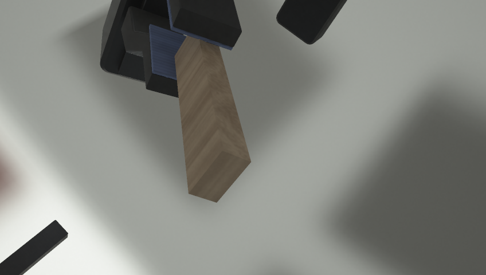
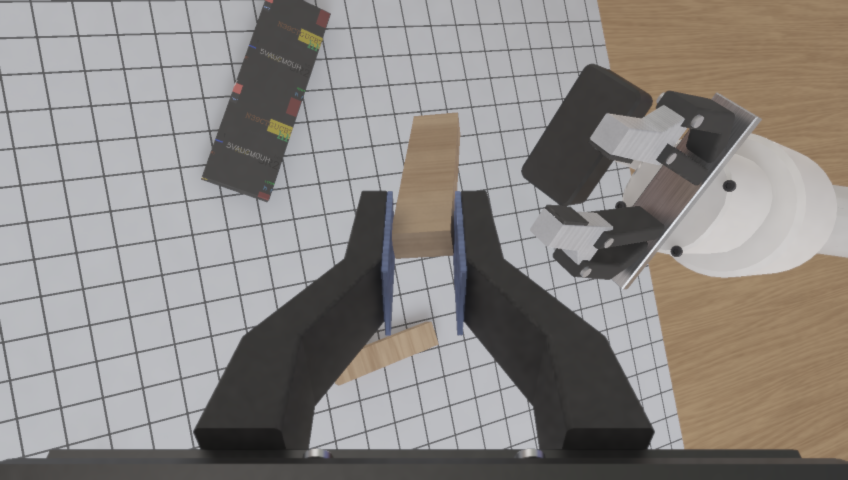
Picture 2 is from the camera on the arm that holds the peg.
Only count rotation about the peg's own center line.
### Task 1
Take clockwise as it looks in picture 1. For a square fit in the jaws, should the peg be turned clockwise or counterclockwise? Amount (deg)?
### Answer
8 degrees counterclockwise

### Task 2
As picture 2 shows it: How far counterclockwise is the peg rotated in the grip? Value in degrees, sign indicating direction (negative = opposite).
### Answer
+8
